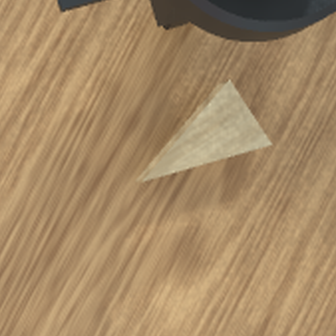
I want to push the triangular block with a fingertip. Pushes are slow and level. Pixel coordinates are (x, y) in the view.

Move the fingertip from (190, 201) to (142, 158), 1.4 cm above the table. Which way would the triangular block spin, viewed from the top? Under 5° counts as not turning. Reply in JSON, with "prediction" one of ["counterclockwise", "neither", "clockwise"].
{"prediction": "clockwise"}
